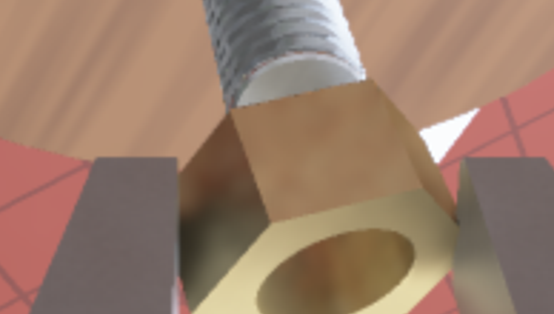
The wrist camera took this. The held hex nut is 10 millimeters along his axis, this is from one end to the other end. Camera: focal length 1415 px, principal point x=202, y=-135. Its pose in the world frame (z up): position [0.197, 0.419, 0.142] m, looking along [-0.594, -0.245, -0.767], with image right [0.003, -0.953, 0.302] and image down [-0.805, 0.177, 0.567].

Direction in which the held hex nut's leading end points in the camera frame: [-0.27, -0.66, 0.70]
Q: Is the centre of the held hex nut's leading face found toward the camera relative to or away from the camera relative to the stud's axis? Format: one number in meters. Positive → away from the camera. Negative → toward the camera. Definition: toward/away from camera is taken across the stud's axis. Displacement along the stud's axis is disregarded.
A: 0.0012
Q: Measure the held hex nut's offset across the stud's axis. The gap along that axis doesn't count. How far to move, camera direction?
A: 1.2 mm toward the camera.
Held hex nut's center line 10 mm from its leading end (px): x=335, y=276
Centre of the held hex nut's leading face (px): x=292, y=166
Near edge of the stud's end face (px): x=286, y=59
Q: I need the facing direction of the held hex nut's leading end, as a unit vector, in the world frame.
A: [0.12, -0.03, -0.99]
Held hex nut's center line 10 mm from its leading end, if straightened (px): x=318, y=261
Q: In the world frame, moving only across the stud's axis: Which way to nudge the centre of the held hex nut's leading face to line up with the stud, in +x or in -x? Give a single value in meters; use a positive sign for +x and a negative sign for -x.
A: 0.0016
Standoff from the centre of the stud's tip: 0.0045 m
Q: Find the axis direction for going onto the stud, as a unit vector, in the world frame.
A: [-0.10, -0.17, -0.98]
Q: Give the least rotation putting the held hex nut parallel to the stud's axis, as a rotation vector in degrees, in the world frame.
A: [-8, 12, -1]
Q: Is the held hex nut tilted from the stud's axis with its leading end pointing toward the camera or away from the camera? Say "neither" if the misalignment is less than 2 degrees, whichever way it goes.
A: Toward
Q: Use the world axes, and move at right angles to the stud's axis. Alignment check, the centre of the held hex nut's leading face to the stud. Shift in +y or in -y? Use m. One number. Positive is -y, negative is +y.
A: 0.0015
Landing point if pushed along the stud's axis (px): x=282, y=129
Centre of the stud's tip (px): x=300, y=112
